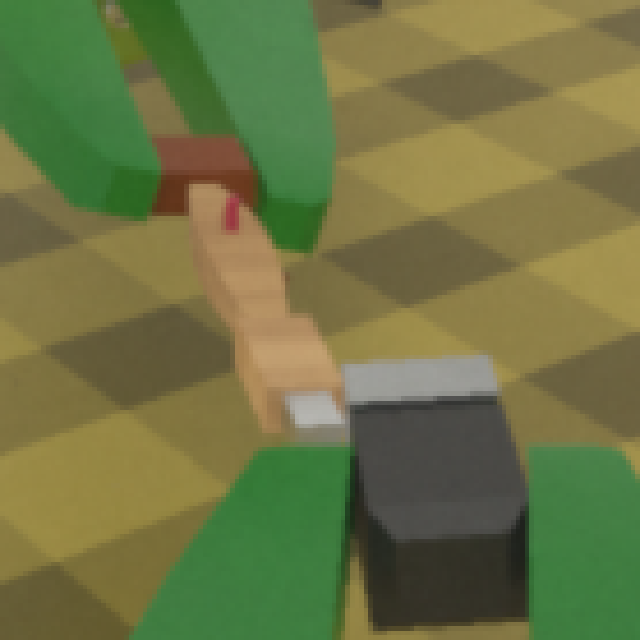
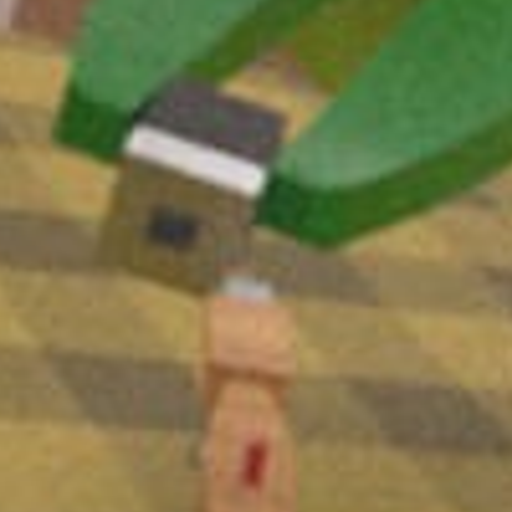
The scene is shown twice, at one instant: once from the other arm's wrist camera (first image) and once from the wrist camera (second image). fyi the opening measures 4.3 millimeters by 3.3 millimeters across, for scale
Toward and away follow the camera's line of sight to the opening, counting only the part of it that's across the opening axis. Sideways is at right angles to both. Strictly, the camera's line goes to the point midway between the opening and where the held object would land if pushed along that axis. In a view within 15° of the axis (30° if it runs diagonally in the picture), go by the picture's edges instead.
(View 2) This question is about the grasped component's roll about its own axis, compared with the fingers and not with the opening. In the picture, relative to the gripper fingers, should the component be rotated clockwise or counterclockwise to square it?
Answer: It should be rotated counterclockwise.
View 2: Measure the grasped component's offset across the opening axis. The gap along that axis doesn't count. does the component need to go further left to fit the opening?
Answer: yes
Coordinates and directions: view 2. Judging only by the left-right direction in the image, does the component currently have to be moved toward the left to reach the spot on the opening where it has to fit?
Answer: Yes
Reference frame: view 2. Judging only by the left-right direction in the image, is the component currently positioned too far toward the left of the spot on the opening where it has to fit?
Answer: No
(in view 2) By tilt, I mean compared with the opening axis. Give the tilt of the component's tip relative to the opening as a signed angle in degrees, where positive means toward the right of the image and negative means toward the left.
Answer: -8.5°
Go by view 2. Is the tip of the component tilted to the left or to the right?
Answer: The tip is tilted to the left.
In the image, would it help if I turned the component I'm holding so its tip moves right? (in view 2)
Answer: Yes
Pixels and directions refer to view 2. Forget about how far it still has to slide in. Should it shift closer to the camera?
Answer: Yes
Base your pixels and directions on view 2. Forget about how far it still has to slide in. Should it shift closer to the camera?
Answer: Yes
